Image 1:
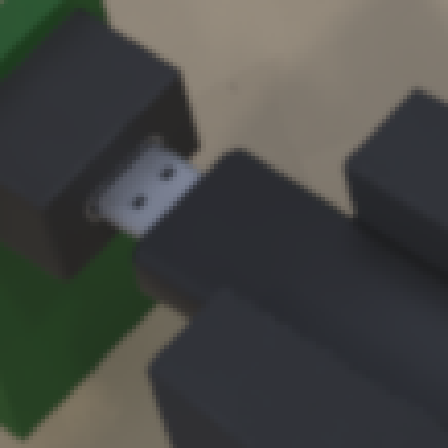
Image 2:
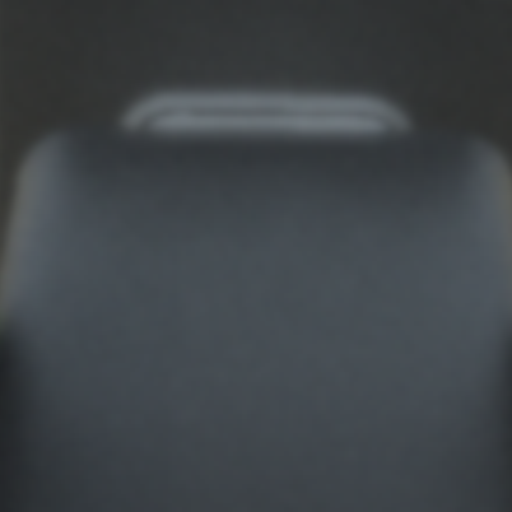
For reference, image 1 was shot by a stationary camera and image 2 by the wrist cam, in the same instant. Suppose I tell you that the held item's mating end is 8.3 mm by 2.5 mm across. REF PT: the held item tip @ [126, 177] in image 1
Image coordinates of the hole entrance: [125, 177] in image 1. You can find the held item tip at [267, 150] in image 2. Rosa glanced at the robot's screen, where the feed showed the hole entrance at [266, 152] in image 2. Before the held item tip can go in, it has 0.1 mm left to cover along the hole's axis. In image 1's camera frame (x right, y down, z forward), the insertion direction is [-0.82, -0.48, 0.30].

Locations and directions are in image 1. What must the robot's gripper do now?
It's lined up and straight, so push it straight in.
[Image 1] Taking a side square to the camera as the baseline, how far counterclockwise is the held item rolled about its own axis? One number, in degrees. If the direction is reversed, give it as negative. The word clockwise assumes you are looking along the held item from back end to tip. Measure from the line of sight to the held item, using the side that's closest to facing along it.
-22.9
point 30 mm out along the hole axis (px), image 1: [395, 347]
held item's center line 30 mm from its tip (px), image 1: [396, 347]
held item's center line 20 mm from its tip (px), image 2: [263, 412]
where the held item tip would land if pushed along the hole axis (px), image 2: [267, 149]
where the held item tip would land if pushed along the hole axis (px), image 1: [125, 176]
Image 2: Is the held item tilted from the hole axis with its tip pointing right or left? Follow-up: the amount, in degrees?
0.0 degrees
